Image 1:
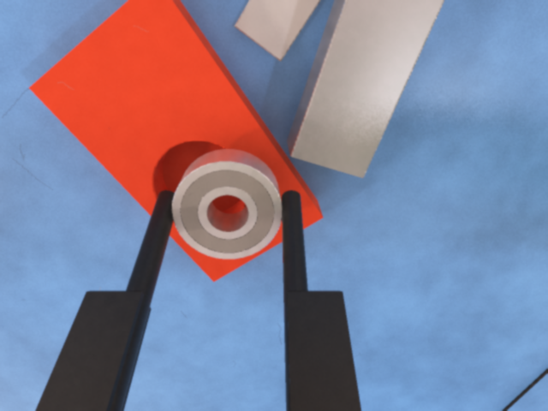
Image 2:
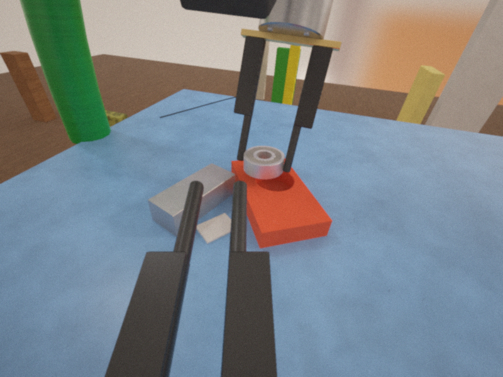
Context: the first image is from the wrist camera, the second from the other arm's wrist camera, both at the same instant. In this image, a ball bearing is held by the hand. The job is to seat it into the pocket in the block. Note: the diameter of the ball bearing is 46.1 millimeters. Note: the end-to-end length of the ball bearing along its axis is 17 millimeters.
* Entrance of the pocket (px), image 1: (201, 187)
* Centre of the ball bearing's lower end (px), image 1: (229, 197)
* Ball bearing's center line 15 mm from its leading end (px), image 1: (228, 211)
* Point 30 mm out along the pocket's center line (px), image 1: (189, 215)
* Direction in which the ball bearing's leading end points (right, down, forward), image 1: [-0.06, -0.43, 0.90]
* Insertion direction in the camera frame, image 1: [-0.03, -0.44, 0.90]
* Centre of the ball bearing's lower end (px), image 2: (263, 168)
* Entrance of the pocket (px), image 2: (274, 179)
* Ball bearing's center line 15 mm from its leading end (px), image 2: (264, 156)
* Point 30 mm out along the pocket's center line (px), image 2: (277, 156)
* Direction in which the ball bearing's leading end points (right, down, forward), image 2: [-0.03, 0.80, 0.61]
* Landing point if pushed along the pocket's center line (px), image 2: (262, 176)
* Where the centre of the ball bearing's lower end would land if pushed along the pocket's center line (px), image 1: (231, 187)

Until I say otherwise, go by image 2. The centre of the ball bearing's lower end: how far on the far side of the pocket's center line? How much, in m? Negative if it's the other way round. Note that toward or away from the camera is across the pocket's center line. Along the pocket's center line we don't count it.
0.0033

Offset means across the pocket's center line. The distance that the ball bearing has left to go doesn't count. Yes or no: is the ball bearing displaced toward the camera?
No

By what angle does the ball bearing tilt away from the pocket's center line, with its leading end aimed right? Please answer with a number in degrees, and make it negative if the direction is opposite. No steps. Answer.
1.9

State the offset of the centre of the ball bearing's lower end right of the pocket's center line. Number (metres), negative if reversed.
-0.0147

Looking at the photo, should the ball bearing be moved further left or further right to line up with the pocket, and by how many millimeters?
Further right, 14.7 mm

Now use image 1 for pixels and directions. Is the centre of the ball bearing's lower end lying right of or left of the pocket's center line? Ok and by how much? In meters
Right, 0.0144 m

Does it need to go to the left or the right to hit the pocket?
left
